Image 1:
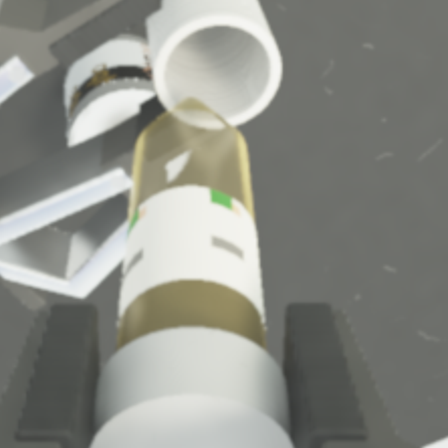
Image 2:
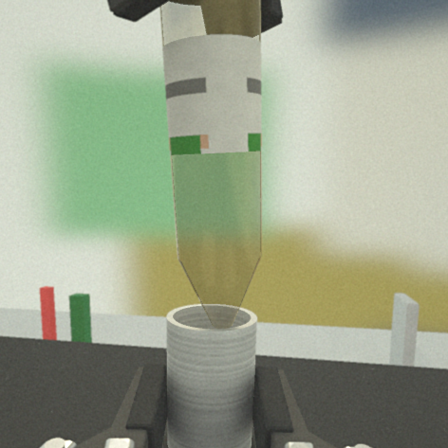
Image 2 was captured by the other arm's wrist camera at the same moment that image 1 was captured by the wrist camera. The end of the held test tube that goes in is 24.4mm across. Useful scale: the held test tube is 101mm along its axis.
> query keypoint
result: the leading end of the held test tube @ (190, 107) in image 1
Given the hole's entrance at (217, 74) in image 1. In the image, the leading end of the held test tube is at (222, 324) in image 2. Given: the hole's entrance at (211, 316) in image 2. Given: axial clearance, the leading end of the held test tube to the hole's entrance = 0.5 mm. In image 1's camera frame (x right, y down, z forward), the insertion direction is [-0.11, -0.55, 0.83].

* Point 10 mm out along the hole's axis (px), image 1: (223, 95)
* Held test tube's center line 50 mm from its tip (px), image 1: (191, 239)
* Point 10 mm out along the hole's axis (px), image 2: (212, 286)
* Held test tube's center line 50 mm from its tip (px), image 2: (215, 152)
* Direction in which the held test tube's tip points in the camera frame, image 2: [0.04, 0.95, 0.30]
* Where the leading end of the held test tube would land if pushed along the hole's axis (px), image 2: (222, 326)
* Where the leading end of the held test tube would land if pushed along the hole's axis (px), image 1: (190, 106)
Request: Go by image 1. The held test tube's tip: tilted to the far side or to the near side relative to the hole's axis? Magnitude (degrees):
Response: Far side, 1 degree
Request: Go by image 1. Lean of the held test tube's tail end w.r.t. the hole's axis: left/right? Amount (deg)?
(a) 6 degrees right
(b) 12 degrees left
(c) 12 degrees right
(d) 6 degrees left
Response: d
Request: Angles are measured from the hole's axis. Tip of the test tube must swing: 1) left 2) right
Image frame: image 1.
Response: 1
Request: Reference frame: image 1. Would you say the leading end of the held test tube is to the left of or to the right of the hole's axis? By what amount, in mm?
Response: Left, 8.1 mm
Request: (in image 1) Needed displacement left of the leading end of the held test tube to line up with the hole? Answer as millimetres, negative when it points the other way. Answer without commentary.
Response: -8.1
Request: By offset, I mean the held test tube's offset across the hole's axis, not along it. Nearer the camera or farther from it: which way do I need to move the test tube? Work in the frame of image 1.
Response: Nearer the camera.
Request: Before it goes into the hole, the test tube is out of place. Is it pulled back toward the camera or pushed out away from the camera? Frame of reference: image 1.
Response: Pushed out
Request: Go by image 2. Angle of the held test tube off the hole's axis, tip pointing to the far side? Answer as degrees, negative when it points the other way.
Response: 5
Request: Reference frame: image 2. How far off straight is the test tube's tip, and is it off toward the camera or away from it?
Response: 5°, away from the camera
